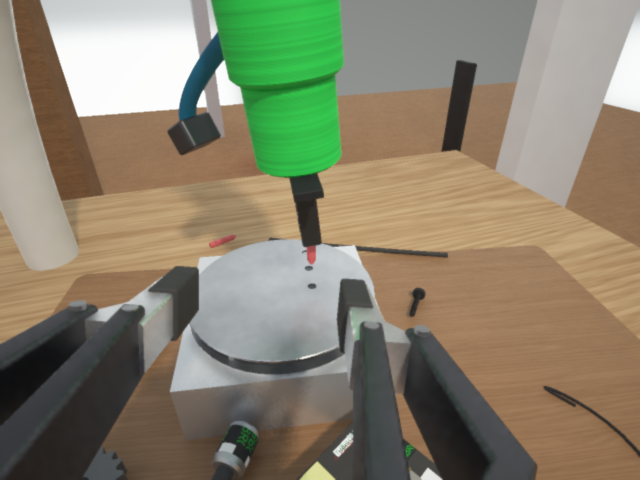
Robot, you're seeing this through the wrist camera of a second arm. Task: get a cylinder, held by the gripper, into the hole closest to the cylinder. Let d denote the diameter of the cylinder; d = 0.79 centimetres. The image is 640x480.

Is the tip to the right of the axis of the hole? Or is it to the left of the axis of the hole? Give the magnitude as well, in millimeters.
Left, 0.1 mm
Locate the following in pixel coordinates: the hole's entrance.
(312,286)
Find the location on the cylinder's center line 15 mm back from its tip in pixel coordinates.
(311,249)
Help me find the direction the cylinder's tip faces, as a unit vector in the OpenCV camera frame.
[0.01, 0.84, 0.54]
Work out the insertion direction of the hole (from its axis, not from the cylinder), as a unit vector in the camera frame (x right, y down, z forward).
[0.00, 0.85, 0.53]
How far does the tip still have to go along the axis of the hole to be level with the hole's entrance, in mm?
24.4 mm
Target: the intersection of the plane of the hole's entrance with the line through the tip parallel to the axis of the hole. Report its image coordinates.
(312,286)
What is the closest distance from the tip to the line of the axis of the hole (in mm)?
0.1 mm
